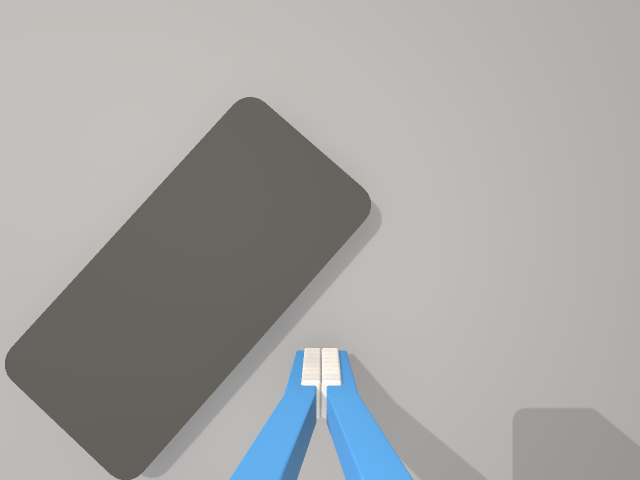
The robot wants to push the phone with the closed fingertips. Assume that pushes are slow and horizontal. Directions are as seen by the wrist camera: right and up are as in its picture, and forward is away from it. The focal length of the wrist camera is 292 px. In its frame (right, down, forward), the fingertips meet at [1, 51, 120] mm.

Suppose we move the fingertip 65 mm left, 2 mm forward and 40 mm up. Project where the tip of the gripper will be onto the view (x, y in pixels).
[166, 265]

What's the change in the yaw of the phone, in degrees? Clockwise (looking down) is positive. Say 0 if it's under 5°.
0

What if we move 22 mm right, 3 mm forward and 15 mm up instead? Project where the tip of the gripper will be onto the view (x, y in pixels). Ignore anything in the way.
[372, 324]

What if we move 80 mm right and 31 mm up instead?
[516, 289]

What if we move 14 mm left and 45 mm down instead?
[286, 473]

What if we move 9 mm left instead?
[299, 363]
